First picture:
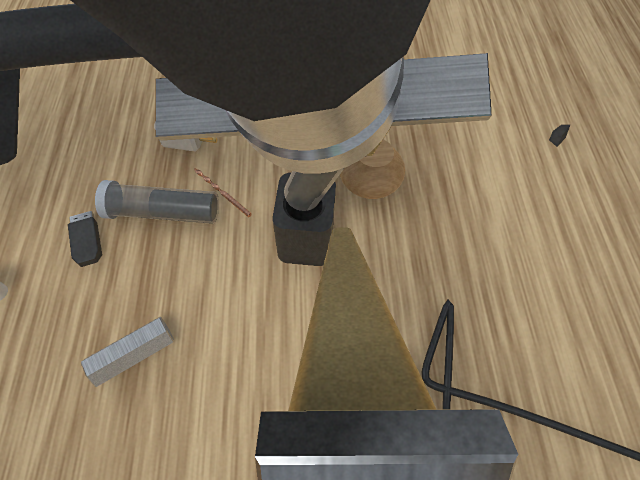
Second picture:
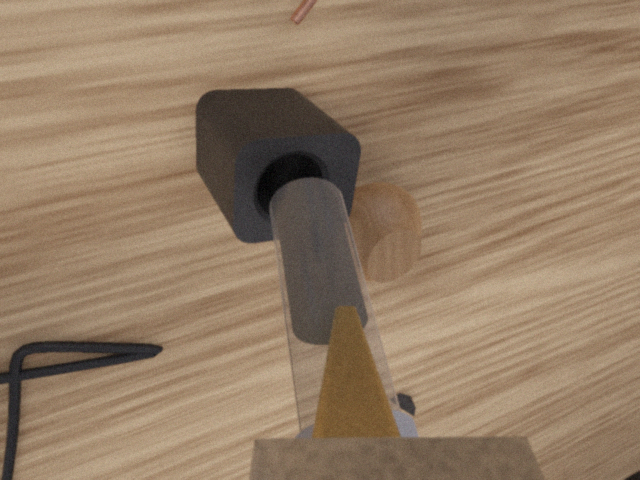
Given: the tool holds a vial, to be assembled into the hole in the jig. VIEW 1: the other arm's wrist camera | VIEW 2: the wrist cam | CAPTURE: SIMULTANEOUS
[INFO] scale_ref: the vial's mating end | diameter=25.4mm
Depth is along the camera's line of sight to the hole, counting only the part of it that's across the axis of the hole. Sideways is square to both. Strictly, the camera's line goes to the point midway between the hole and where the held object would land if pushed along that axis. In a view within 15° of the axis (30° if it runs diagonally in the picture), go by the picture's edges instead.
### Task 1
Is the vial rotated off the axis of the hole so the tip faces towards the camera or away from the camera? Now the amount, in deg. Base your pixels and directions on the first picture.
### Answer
Away, 16°
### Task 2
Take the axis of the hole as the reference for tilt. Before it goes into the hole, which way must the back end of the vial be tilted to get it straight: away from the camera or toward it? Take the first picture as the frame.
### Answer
The back end must be tilted 16° away from the camera.
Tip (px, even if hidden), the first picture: (302, 193)
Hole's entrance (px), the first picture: (304, 203)
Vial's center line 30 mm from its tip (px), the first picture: (312, 177)
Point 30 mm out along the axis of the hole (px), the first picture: (303, 177)
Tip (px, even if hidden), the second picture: (306, 203)
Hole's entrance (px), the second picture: (292, 189)
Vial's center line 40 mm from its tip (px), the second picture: (325, 298)
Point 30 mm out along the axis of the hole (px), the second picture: (329, 232)
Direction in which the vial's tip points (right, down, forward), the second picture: [-0.16, -0.74, 0.66]
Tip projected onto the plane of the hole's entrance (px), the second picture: (291, 187)
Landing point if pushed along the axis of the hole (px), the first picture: (302, 203)
